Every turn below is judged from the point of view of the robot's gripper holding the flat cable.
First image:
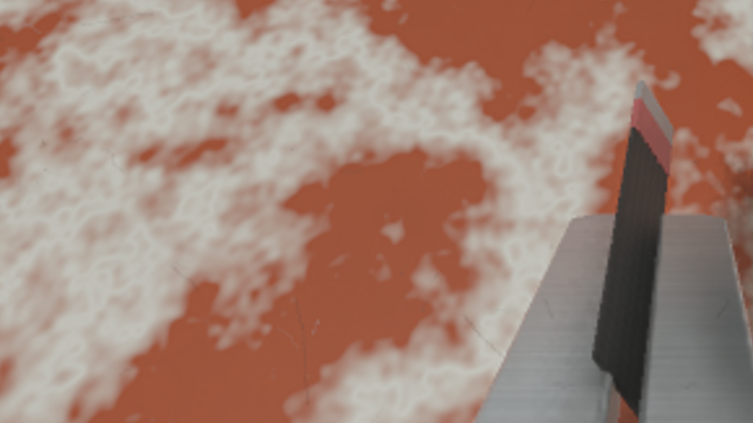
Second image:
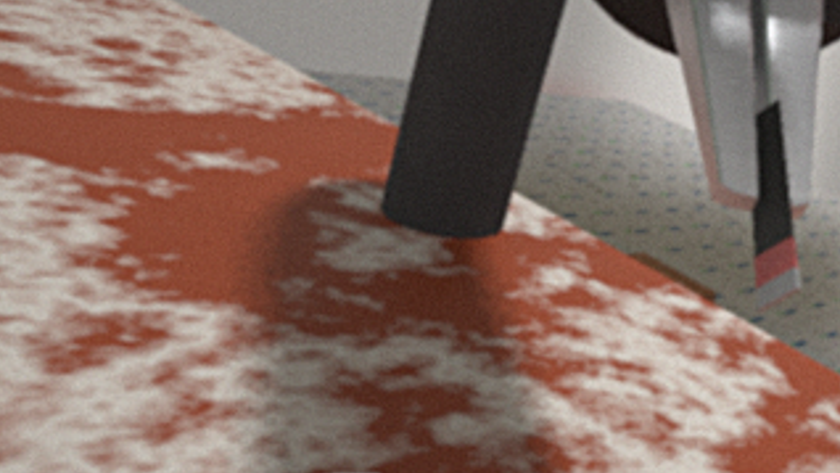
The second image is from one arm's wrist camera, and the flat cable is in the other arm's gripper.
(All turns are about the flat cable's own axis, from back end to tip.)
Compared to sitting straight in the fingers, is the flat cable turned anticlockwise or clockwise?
Anticlockwise
